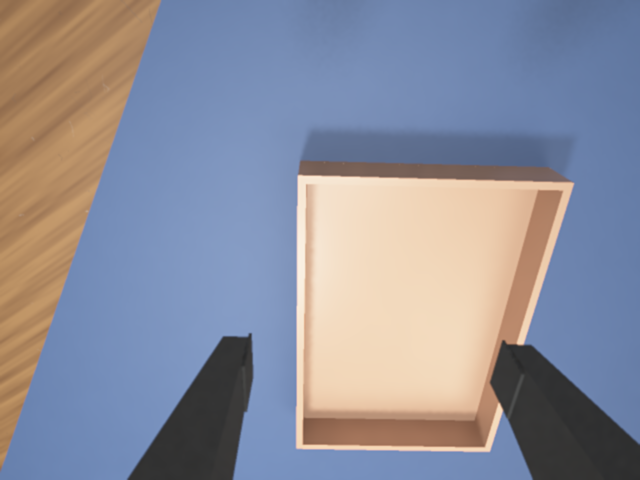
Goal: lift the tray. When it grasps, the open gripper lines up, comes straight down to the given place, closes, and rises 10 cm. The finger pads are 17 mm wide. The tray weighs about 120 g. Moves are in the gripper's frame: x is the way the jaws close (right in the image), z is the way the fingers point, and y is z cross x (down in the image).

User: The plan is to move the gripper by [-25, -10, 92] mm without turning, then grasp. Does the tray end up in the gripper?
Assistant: No

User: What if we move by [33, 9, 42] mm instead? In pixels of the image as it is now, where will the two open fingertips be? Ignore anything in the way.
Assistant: [348, 301] and [531, 306]

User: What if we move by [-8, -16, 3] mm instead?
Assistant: [226, 306] and [478, 314]

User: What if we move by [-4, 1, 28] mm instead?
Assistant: [252, 302] and [455, 308]

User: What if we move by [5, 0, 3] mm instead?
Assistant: [269, 348] and [507, 355]
